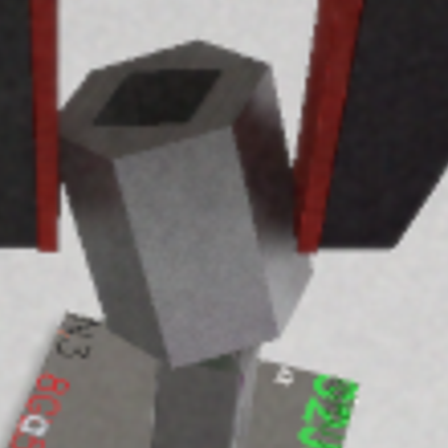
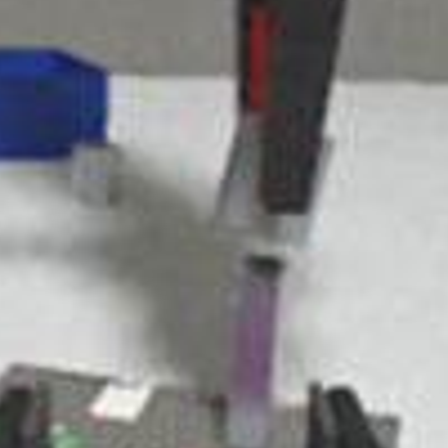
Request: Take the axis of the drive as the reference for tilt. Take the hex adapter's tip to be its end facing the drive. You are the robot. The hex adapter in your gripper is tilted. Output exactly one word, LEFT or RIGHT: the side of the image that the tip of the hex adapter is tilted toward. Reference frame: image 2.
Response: LEFT

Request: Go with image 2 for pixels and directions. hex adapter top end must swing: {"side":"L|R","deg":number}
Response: {"side":"L","deg":11.1}

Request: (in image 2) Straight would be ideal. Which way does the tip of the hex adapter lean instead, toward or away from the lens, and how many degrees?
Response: Toward the lens, 17.6°

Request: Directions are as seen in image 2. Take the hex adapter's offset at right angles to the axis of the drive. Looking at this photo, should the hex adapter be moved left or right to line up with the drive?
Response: It should be moved right.
